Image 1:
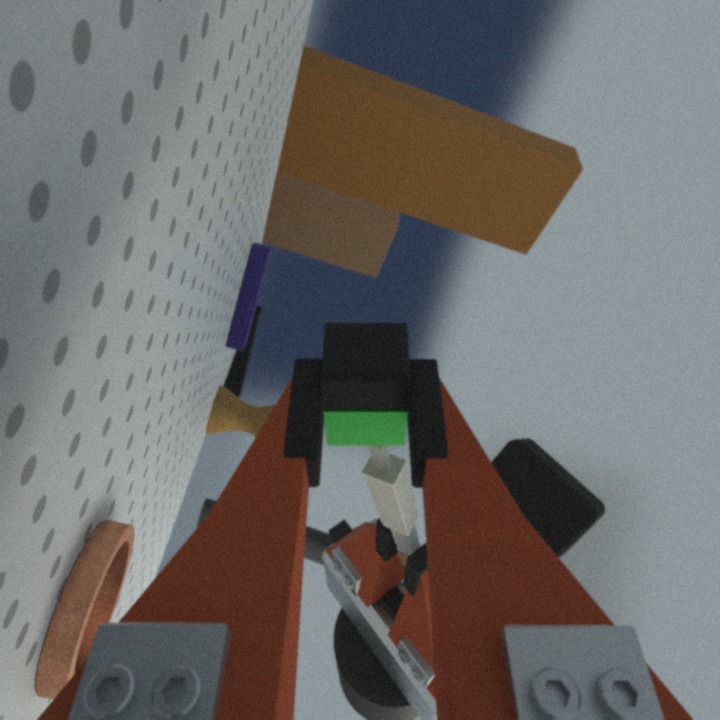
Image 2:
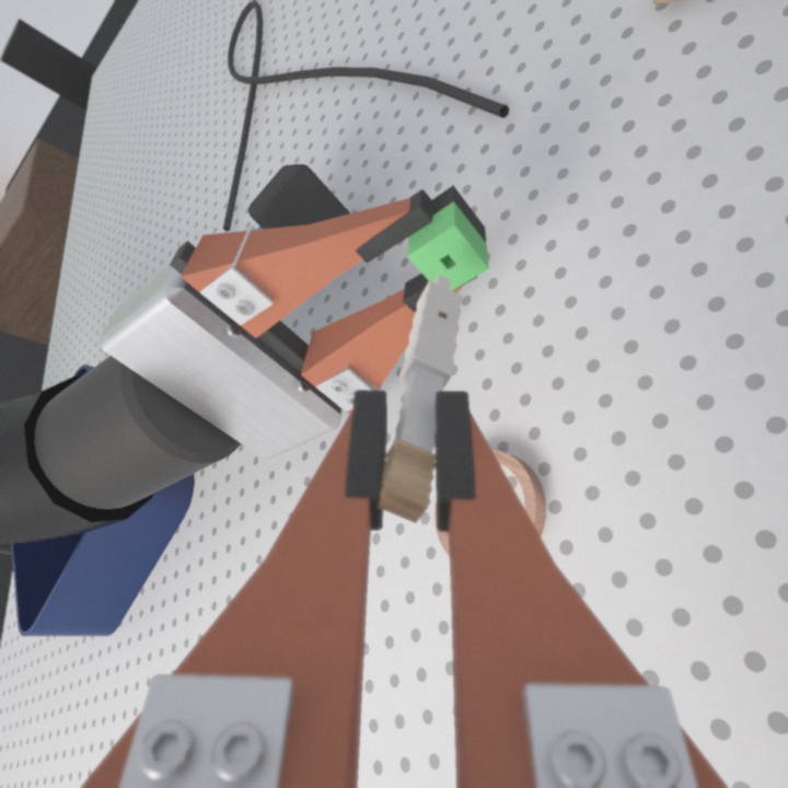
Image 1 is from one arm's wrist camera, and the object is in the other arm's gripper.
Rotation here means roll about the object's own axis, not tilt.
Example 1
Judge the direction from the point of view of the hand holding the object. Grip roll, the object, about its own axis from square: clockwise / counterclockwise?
clockwise

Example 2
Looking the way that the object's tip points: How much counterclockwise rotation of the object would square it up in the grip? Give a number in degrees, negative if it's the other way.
25

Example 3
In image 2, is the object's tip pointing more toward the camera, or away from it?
away

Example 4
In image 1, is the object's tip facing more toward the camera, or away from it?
toward

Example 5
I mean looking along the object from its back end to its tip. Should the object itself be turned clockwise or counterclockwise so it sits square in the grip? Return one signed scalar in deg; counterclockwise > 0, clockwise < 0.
25
